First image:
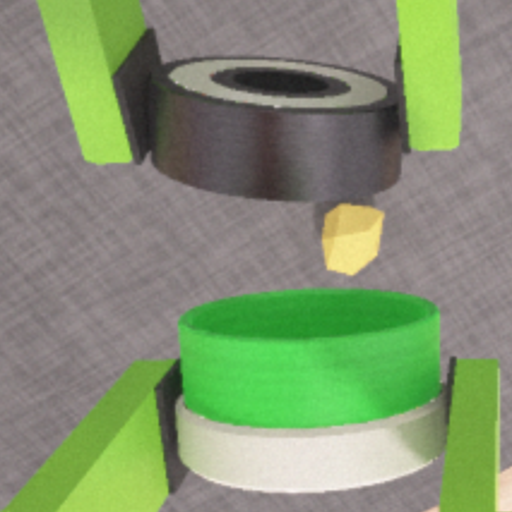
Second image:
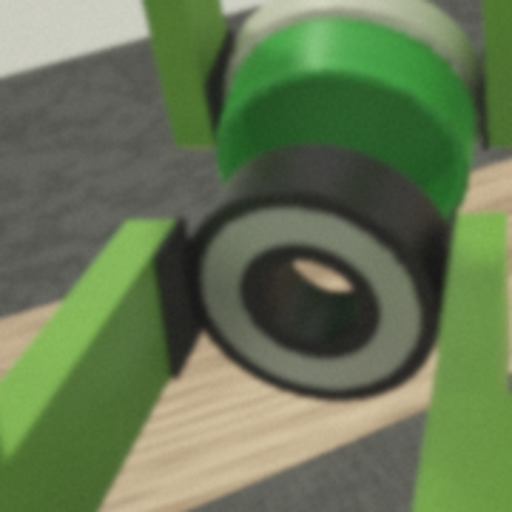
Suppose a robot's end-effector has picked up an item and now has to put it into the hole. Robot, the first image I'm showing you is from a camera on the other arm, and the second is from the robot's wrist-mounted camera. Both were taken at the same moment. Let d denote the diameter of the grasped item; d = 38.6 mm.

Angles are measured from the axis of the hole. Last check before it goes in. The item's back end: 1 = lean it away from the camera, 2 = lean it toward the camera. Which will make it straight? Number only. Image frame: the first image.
1

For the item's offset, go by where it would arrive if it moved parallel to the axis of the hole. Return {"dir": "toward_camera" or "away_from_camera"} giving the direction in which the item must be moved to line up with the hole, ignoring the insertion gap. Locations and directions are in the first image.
{"dir": "away_from_camera"}

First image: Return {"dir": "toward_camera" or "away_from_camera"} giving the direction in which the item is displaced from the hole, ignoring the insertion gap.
{"dir": "toward_camera"}

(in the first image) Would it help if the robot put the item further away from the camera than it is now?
Yes

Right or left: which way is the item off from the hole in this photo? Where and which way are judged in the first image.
It's off to the left.

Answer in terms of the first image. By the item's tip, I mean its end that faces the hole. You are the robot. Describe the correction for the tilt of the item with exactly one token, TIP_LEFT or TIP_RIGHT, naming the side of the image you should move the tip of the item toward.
TIP_RIGHT

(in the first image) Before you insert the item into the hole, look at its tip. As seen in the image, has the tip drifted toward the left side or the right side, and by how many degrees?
The left side, 5 degrees
